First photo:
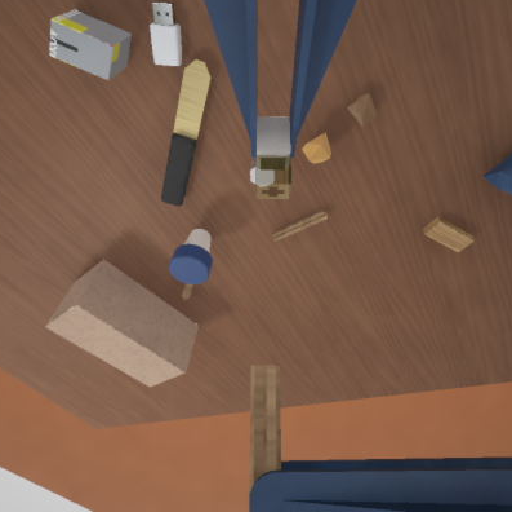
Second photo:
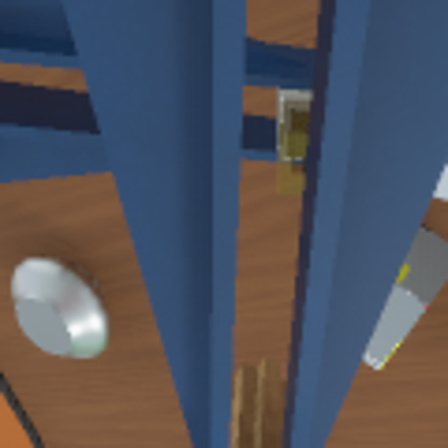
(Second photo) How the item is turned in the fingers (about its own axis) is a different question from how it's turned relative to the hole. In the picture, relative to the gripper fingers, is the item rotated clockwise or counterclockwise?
It's rotated clockwise.
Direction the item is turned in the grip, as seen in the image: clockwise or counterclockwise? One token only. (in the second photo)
clockwise
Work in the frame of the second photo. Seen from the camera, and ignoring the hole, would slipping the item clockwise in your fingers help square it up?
No
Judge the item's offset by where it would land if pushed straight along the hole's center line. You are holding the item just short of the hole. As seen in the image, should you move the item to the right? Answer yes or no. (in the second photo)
Yes
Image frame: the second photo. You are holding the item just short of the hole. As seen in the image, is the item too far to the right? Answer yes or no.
No
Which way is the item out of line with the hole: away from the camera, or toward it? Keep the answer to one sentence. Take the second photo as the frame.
It is out of line away from the camera.
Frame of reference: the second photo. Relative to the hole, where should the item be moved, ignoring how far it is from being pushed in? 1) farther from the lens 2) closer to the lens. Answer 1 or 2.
2
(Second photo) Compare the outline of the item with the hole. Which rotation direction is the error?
Clockwise
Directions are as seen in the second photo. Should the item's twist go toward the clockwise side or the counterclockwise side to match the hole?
counterclockwise
